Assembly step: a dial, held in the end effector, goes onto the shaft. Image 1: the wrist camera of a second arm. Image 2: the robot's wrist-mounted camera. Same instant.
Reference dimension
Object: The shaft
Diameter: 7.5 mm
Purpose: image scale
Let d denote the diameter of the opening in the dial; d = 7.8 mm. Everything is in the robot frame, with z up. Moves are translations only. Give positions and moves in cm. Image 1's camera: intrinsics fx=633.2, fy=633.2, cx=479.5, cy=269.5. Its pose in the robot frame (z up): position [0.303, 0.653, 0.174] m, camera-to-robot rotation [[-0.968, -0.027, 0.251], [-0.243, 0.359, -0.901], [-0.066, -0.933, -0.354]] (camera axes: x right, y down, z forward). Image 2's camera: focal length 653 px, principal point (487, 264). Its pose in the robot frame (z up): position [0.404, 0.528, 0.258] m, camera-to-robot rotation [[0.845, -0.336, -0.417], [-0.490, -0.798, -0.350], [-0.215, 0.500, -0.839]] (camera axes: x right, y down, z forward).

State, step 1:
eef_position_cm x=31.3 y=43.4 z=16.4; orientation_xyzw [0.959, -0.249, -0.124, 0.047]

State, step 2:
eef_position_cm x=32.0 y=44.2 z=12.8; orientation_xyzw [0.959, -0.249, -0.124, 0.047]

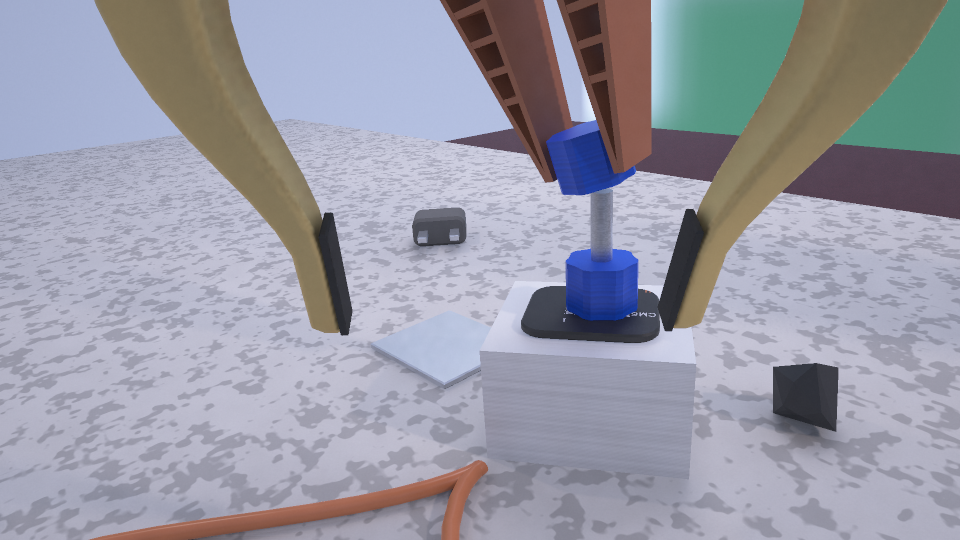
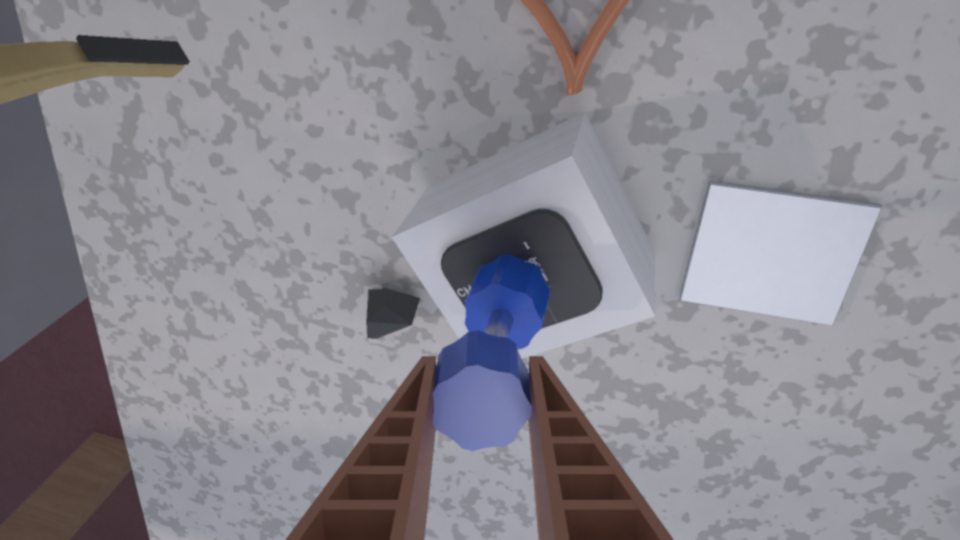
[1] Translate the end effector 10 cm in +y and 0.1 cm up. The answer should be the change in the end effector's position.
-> x=0.0 y=10.0 z=0.1
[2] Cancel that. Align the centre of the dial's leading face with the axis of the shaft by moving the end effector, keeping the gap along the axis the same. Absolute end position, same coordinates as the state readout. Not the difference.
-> x=31.9 y=44.0 z=12.8
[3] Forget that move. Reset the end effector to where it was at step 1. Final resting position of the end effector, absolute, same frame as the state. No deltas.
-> x=31.3 y=43.4 z=16.4
